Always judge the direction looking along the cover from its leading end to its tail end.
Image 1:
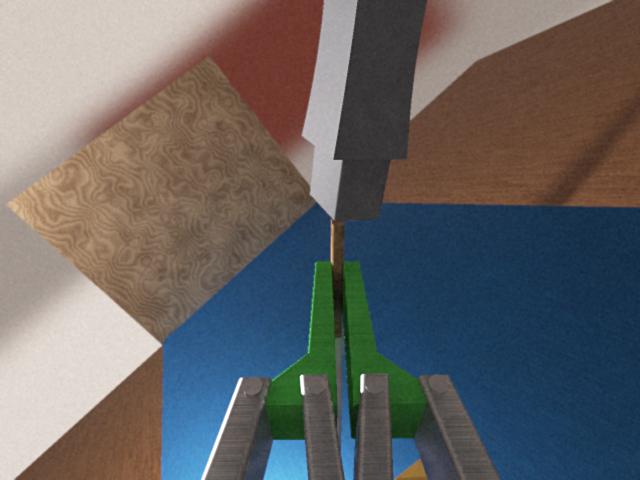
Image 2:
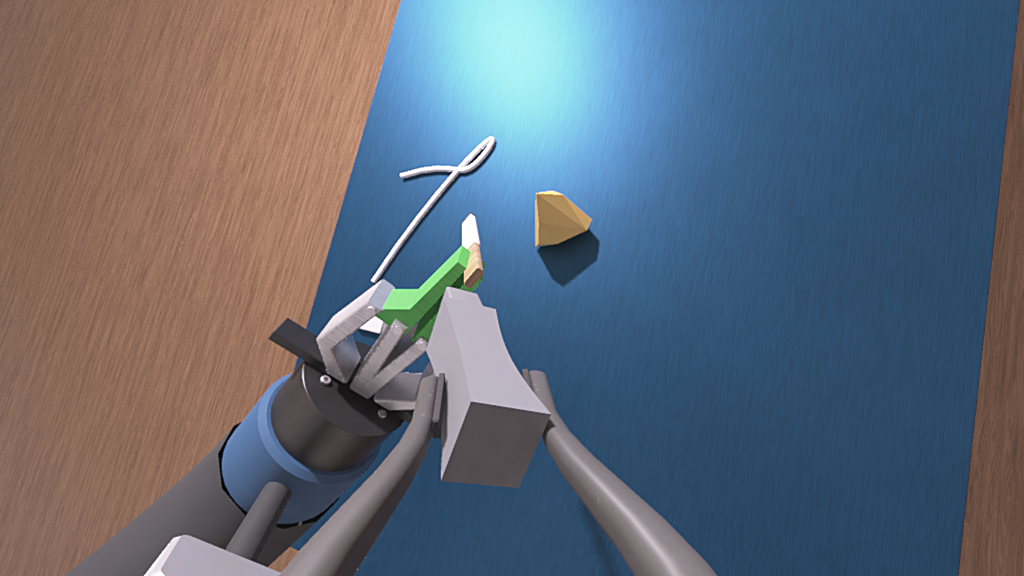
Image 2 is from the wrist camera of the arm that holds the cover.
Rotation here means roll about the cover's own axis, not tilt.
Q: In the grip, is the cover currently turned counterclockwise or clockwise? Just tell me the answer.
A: Counterclockwise
